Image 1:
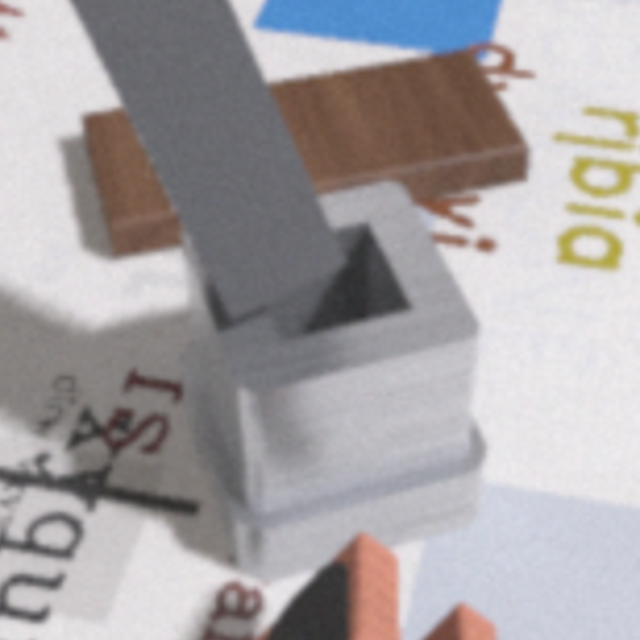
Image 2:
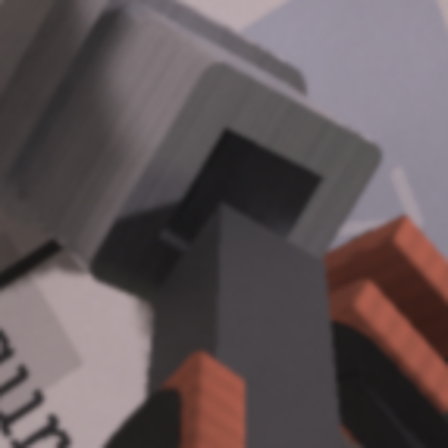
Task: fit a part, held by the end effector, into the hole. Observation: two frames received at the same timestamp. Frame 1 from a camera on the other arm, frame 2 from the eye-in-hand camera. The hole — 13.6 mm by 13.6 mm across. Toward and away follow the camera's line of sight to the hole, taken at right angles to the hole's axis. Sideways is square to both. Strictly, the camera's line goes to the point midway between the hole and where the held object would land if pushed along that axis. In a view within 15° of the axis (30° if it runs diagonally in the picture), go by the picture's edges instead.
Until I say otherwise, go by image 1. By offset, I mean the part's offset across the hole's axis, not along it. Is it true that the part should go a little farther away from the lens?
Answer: Yes

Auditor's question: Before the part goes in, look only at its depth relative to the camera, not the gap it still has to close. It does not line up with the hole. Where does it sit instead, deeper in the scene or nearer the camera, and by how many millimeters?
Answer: Nearer the camera, 2.6 mm

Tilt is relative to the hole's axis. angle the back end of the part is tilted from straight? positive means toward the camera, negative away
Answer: -19°

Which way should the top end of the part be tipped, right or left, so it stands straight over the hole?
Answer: It should be tipped right.

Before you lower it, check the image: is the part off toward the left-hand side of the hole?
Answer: Yes

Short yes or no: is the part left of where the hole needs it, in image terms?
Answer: Yes
